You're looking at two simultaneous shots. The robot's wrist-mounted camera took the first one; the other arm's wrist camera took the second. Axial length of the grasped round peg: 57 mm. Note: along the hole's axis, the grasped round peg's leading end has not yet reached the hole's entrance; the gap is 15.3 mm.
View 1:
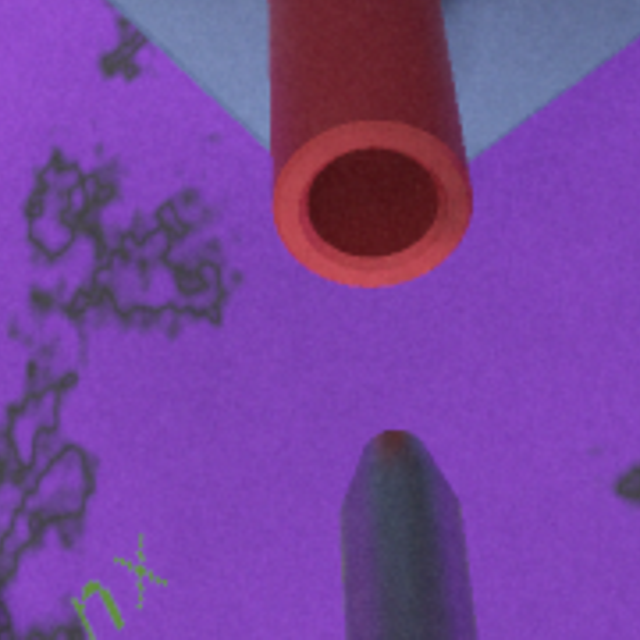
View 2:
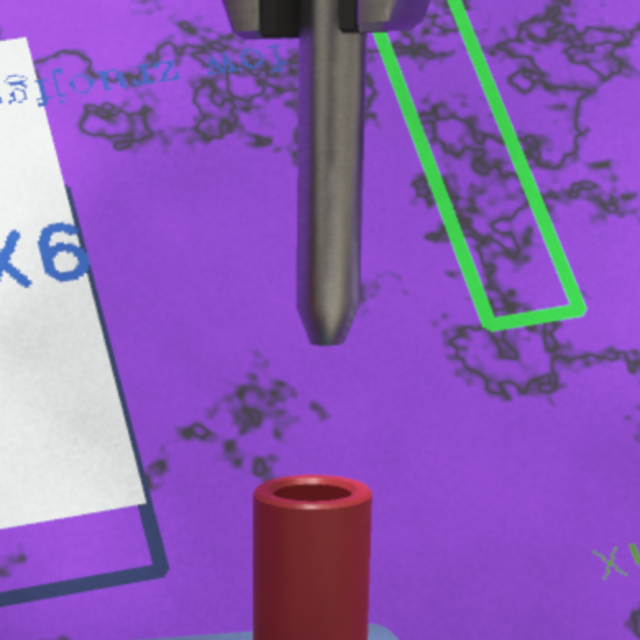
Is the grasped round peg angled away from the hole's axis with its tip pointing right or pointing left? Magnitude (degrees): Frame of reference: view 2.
0°
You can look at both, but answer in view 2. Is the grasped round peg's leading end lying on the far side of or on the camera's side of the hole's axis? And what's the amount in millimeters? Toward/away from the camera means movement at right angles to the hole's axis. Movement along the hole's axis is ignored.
3.0 mm to the far side
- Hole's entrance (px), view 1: (373, 209)
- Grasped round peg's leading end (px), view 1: (394, 455)
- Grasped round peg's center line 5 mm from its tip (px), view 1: (402, 534)
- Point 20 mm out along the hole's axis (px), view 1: (399, 481)
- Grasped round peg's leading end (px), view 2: (327, 342)
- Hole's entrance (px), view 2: (312, 489)
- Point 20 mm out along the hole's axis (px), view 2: (315, 303)
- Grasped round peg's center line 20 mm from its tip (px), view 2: (330, 147)
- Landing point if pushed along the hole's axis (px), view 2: (324, 481)
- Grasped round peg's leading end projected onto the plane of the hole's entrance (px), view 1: (375, 251)
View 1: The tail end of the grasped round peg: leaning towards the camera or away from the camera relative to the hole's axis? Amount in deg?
0°
